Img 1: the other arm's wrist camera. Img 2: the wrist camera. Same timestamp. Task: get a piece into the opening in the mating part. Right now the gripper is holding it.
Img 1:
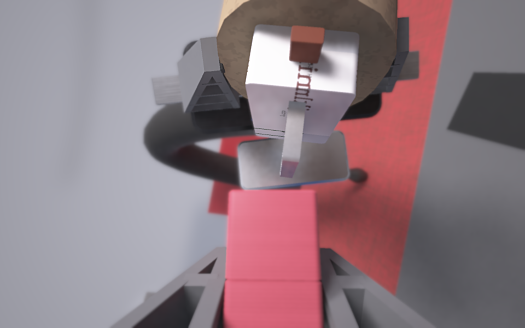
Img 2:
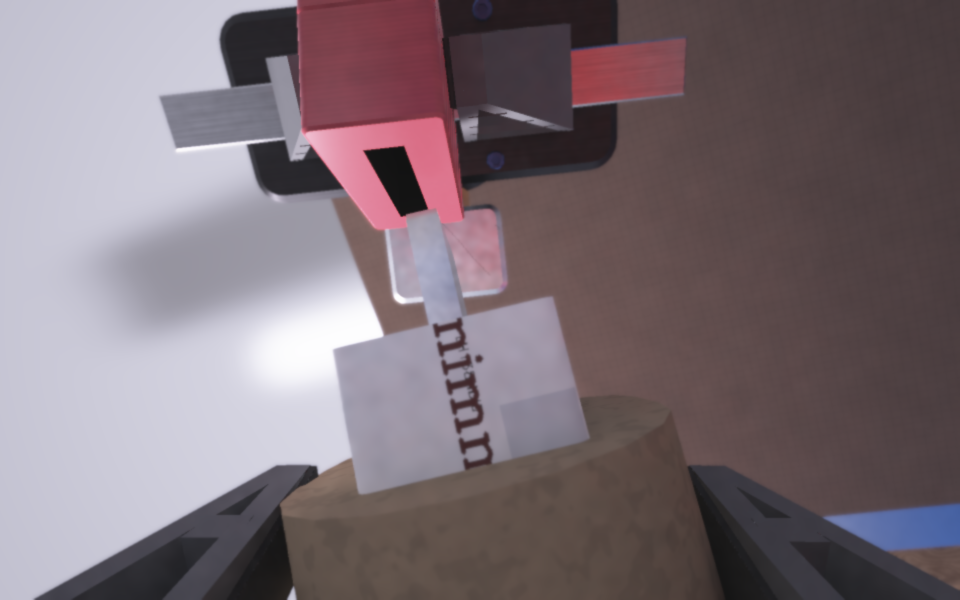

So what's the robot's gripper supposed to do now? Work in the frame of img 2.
Tilt the piece's back end 8 deg left, pivoting on its tip. Move the piece 3.7 mm left and 2.0 mm away from the camera. Then slide it straight in.
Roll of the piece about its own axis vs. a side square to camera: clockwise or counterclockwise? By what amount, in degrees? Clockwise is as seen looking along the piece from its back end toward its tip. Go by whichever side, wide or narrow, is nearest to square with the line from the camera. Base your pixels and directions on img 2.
counterclockwise, 4 deg
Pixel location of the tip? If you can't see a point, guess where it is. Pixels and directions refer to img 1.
(287, 170)
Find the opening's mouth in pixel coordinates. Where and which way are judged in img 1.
(272, 201)
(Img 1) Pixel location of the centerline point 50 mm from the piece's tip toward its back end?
(307, 7)
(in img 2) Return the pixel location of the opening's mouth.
(402, 187)
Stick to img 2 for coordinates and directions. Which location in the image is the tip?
(432, 235)
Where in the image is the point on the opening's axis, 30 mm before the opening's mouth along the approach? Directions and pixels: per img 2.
(418, 399)
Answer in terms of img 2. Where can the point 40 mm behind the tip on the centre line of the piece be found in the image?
(500, 534)
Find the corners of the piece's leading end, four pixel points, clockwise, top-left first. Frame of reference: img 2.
(405, 214), (436, 207), (451, 249), (429, 255)
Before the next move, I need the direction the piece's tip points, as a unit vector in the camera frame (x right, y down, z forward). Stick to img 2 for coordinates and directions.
[-0.23, -0.96, 0.13]
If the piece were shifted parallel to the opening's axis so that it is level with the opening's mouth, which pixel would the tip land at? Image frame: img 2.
(427, 179)
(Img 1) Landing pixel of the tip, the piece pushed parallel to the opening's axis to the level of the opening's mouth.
(288, 202)
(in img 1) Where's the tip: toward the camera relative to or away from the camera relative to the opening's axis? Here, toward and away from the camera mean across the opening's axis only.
away
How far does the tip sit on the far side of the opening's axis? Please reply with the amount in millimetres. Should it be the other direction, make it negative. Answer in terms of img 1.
1.6
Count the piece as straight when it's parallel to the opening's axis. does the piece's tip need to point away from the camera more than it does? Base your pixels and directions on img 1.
no
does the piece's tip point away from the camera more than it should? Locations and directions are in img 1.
yes
